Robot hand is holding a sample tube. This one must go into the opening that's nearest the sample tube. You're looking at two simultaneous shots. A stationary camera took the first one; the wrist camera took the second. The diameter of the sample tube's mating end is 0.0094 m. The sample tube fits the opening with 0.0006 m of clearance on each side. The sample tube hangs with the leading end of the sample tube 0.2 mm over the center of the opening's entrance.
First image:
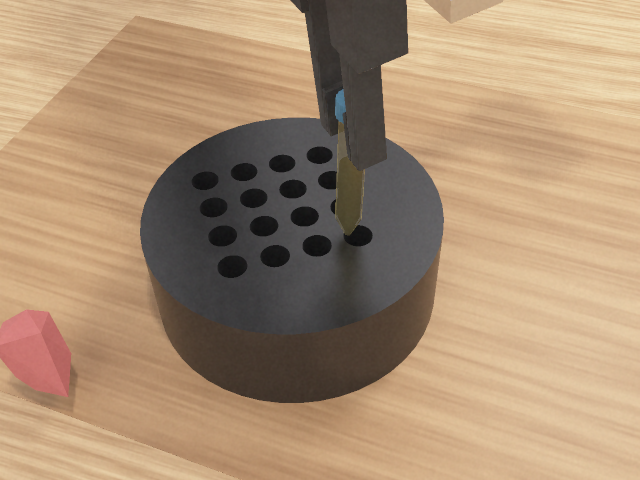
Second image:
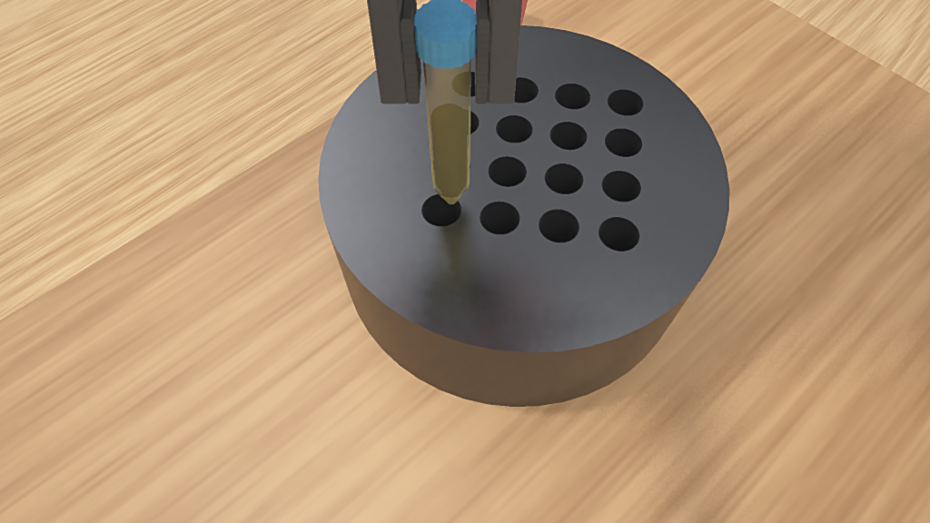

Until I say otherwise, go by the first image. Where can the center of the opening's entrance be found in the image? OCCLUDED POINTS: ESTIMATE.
[358, 235]

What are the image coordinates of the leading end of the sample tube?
[347, 233]

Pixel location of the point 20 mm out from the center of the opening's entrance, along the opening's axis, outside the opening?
[358, 195]

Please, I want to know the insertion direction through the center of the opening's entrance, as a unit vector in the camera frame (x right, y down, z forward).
[0.02, 0.68, 0.73]

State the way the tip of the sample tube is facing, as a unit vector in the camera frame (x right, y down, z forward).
[-0.01, 0.69, 0.72]

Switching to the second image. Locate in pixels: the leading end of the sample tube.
[451, 200]

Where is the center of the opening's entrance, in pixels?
[441, 209]

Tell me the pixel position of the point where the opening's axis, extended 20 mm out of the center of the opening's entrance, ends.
[438, 161]

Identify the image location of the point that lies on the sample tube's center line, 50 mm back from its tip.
[446, 57]

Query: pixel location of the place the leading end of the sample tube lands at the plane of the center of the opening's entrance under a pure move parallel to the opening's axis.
[451, 201]

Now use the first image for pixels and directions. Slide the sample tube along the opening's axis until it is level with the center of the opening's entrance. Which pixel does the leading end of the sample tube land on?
[347, 233]

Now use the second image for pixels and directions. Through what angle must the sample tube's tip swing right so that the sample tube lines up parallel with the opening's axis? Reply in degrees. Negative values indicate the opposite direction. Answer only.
0

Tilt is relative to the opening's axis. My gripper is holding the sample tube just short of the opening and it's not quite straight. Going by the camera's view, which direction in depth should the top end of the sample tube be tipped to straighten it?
Away from the camera

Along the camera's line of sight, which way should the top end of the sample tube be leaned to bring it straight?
Away from the camera

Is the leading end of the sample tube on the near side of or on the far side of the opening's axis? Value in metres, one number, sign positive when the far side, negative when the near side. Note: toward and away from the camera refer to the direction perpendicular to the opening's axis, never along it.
0.003

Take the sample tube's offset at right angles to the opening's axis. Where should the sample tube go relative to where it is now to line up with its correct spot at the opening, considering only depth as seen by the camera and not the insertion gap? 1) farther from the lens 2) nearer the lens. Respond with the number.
2

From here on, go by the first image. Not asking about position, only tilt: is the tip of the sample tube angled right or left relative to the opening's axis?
left

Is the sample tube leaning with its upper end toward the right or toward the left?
Its upper end is leaning toward the right.
